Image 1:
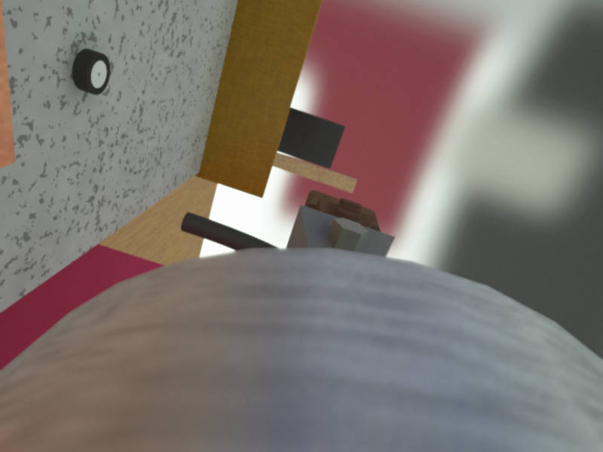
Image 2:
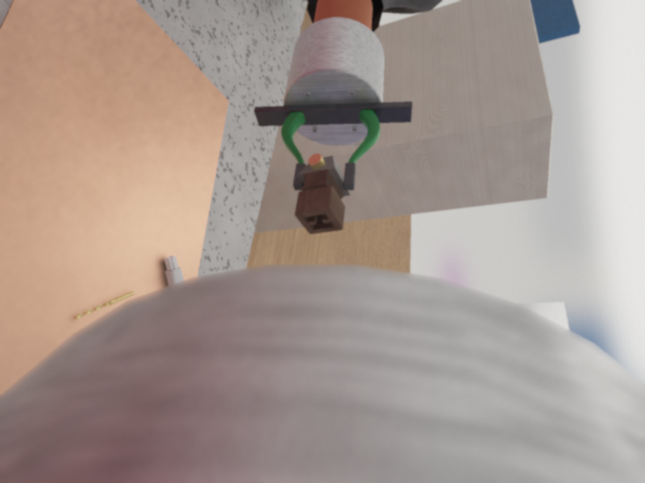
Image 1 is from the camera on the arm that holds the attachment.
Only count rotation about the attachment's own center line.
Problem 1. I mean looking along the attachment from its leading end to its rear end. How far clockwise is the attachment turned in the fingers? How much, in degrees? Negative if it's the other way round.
-16
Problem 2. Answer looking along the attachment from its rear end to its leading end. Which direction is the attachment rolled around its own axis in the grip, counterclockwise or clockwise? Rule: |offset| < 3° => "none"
Clockwise
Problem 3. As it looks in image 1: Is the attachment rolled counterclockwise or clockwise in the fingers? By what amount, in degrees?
Clockwise, 16°
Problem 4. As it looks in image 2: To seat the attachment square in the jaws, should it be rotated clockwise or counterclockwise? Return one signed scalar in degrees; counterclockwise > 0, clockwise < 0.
-16
